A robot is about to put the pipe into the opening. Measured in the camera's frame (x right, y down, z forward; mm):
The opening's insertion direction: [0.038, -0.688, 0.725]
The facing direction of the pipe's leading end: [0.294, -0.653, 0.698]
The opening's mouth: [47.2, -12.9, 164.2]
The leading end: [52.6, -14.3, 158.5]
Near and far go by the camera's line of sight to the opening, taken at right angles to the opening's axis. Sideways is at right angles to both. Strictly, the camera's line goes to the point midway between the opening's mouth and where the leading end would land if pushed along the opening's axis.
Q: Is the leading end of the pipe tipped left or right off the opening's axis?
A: right
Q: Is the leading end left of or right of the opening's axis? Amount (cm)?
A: 0.70 cm right
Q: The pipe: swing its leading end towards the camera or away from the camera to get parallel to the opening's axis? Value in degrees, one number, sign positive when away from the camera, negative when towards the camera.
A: -7
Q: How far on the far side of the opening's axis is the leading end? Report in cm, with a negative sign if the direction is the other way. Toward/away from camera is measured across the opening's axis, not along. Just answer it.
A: -0.24
